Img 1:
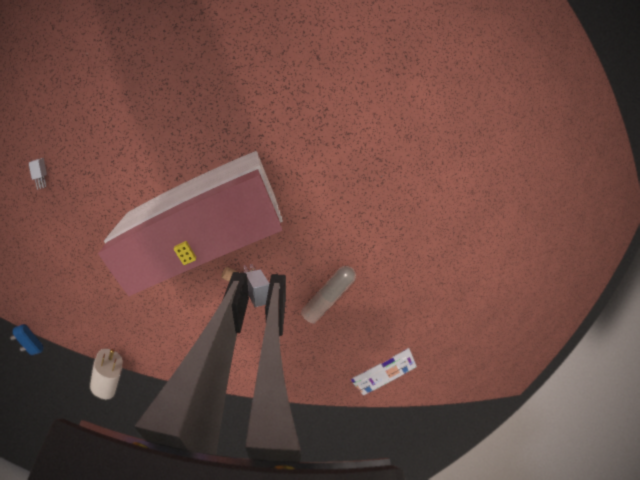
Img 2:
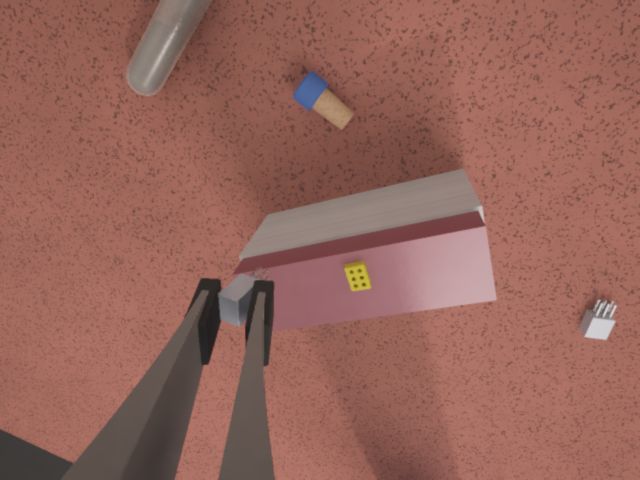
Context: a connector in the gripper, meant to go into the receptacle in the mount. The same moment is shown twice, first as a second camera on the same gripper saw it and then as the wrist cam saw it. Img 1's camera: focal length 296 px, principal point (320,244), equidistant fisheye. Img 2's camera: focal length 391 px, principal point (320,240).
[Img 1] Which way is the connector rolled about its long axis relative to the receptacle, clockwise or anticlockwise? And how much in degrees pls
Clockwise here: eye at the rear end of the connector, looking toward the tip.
clockwise, 21.7°

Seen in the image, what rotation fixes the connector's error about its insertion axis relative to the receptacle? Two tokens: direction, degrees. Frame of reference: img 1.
anticlockwise 21.7

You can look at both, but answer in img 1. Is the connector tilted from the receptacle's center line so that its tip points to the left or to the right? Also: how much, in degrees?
left, 13.7°

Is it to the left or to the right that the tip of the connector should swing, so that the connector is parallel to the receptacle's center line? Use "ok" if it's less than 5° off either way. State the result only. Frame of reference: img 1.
right

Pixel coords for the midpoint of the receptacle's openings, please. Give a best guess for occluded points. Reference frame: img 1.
(184,254)

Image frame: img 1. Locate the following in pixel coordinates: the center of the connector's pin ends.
(248,271)

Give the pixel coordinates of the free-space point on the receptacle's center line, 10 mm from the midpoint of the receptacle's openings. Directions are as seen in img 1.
(181,264)

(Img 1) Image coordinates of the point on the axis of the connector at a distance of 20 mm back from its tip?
(260,292)

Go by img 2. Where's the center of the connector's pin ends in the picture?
(264,276)

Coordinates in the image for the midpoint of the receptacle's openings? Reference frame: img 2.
(357,278)

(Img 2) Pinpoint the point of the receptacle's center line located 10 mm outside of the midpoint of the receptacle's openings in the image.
(355,292)

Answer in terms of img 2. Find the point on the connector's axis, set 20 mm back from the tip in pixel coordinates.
(234,305)

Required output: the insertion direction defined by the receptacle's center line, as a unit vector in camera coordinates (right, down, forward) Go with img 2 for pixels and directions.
[0.17, -0.46, 0.87]

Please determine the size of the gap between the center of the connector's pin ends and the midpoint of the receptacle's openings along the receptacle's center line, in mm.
14 mm

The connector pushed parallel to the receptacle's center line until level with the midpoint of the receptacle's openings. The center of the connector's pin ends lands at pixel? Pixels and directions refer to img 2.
(274,257)

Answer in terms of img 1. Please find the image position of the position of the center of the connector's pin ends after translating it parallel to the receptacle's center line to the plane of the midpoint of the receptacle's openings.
(247,257)
